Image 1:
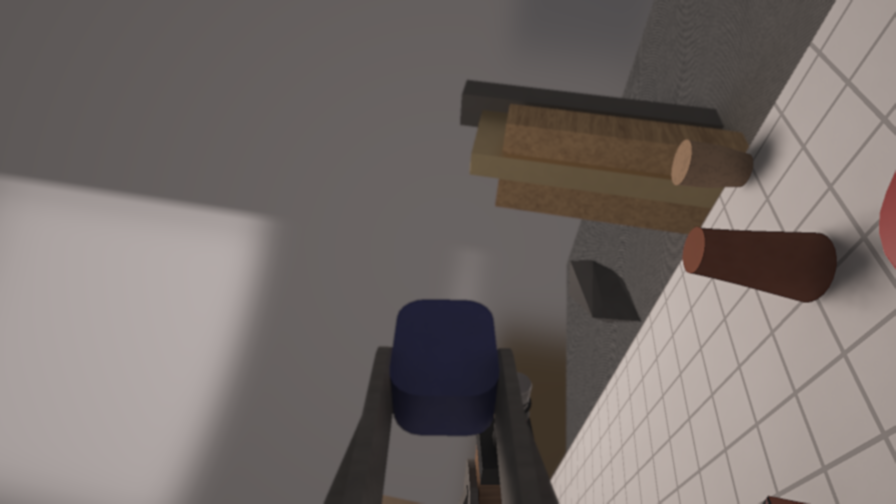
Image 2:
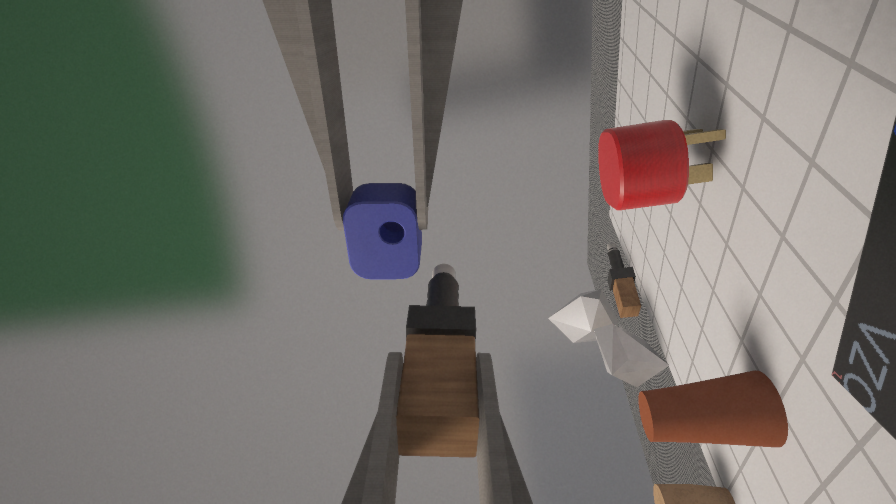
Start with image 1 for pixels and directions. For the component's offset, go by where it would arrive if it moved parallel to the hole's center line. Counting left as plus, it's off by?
-15.9 mm
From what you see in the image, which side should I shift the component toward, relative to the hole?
The left
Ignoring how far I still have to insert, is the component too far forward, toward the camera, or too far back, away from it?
It's too far back.
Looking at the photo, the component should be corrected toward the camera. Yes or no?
Yes
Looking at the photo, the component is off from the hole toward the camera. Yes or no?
No
